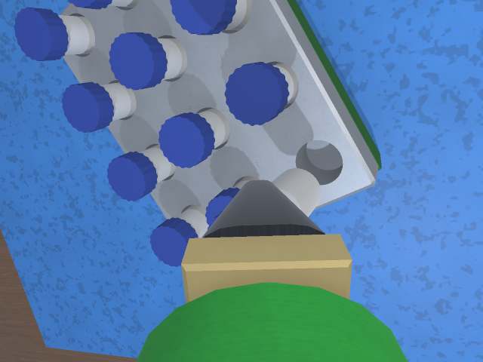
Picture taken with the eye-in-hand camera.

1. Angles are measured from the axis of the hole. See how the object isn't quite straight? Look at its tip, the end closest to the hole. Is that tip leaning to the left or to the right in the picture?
Right
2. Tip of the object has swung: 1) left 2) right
2
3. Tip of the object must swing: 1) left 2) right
1
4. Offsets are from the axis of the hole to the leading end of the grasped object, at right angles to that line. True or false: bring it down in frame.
False
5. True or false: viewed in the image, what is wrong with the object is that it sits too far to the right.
False
